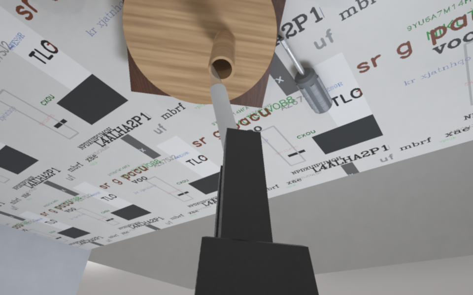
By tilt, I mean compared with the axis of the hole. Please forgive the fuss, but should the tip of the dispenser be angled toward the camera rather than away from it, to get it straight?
No

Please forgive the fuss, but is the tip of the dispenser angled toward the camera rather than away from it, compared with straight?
Yes

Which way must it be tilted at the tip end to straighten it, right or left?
right

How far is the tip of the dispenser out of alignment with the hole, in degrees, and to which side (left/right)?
14 degrees, left

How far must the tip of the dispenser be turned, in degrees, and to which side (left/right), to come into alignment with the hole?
14 degrees, right

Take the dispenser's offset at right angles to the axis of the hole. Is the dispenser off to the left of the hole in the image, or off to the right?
It's off to the left.
